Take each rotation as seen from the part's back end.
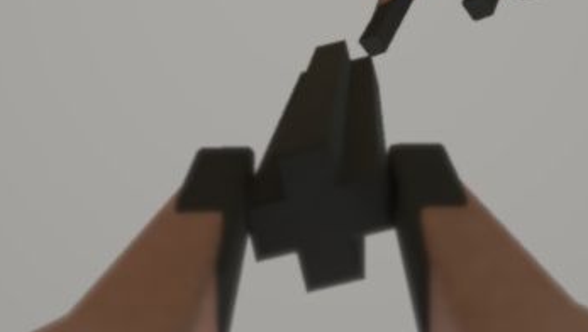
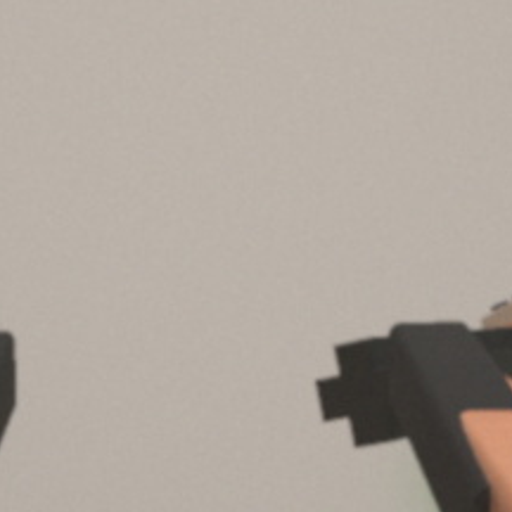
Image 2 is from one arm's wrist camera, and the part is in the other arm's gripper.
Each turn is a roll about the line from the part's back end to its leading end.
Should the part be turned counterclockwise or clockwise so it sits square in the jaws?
clockwise
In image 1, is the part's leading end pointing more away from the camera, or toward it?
away
